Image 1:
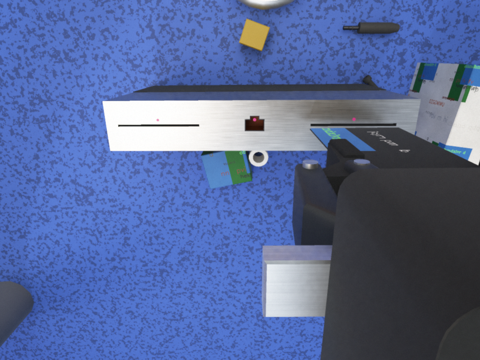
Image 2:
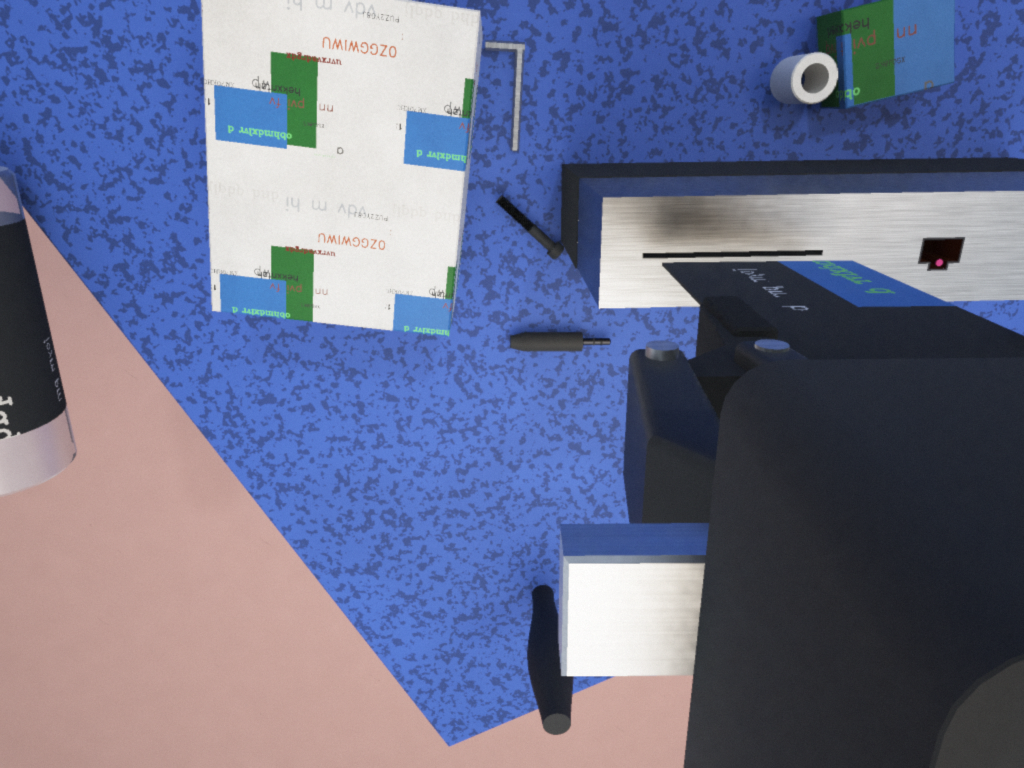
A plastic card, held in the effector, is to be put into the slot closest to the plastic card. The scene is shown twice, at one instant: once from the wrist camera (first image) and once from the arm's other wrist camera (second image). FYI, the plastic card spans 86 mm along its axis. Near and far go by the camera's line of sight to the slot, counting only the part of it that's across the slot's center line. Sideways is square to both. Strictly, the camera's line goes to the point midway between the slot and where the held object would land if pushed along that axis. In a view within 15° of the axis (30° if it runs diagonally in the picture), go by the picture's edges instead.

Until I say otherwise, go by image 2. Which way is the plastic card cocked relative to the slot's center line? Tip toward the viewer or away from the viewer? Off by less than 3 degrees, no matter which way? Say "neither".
neither

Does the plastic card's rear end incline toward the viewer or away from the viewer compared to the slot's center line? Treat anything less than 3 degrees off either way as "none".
none

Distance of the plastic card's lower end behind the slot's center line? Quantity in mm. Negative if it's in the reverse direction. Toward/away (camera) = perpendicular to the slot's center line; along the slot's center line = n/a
3

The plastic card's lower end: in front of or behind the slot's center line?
behind
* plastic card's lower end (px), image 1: (353, 128)
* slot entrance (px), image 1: (353, 124)
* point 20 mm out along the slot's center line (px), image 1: (362, 131)
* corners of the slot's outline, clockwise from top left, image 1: (311, 123), (395, 123), (395, 125), (311, 126)
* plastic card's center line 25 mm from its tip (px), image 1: (368, 138)
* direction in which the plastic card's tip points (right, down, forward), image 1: [0.01, -0.36, 0.93]
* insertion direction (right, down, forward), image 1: [0.04, -0.35, 0.93]
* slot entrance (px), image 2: (732, 254)
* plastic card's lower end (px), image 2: (756, 262)
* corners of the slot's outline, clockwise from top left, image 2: (644, 253), (820, 249), (820, 255), (644, 258)
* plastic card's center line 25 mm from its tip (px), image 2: (788, 282)
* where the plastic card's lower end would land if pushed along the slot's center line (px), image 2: (742, 254)
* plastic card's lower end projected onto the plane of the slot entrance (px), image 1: (348, 124)

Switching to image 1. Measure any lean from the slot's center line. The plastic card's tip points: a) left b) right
a

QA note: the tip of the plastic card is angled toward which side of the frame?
Left
